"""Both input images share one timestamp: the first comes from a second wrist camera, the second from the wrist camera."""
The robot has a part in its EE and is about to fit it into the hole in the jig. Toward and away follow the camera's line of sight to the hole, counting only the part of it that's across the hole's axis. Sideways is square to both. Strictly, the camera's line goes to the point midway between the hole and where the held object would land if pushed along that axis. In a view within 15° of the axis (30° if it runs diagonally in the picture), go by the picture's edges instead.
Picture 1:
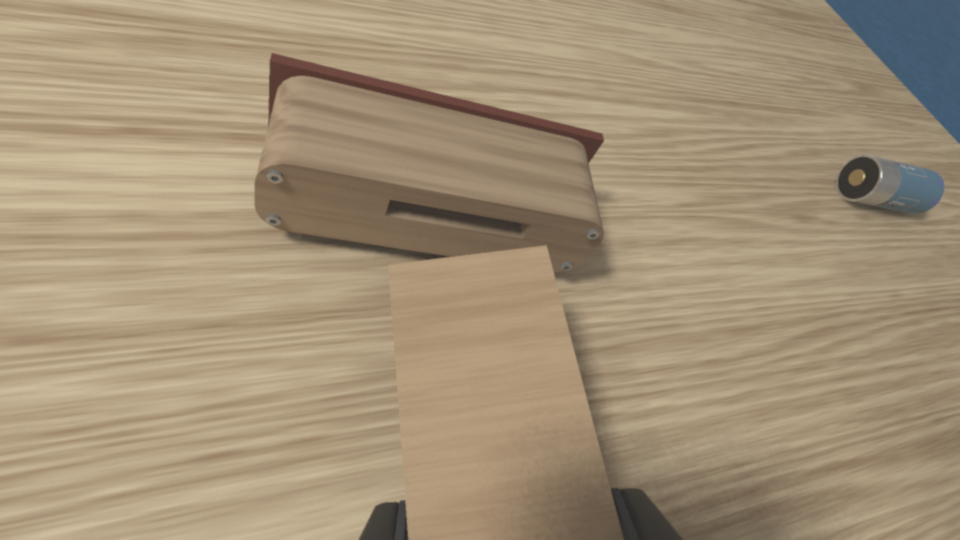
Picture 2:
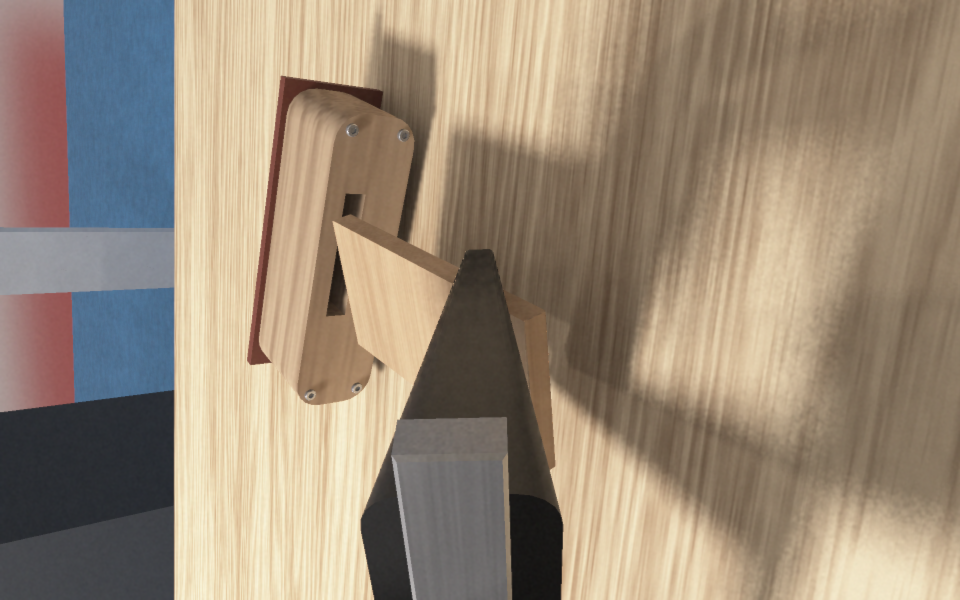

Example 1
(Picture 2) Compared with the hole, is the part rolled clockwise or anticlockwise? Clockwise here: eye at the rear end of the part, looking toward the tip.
anticlockwise

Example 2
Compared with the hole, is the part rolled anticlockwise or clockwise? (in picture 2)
anticlockwise

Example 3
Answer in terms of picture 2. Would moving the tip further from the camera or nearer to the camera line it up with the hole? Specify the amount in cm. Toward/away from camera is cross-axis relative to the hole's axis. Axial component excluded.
further, 0.54 cm

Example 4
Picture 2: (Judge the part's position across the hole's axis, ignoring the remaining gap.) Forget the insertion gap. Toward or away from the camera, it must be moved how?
Away from the camera

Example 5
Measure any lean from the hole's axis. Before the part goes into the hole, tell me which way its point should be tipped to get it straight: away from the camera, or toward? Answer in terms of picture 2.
Toward

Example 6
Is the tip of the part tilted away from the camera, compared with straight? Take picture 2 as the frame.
Yes

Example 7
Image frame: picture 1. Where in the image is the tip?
(468, 260)

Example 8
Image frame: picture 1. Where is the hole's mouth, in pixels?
(459, 220)

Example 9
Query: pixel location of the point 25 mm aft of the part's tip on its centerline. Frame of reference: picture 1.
(481, 341)

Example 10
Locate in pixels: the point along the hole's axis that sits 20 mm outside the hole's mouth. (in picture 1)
(461, 273)

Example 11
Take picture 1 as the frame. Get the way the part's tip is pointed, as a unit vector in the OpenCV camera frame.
[-0.15, -0.84, 0.52]

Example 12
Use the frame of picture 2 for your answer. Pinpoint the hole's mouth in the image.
(345, 256)

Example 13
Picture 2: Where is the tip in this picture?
(354, 281)

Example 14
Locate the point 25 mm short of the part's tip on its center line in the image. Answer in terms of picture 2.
(394, 306)

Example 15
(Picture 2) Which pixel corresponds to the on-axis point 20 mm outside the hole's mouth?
(372, 279)

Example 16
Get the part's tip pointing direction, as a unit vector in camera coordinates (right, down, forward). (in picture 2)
[-0.60, -0.32, 0.73]

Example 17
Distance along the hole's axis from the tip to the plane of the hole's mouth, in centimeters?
2.01 cm

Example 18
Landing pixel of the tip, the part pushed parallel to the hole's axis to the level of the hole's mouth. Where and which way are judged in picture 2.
(327, 257)

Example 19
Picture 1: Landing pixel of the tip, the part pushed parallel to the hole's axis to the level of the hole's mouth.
(465, 206)

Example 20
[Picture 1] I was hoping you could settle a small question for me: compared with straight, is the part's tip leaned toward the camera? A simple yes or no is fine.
Yes

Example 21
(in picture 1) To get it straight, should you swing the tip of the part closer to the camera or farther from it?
farther

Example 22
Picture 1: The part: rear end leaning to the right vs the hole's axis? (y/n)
yes

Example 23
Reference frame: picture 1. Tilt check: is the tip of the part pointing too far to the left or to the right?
left
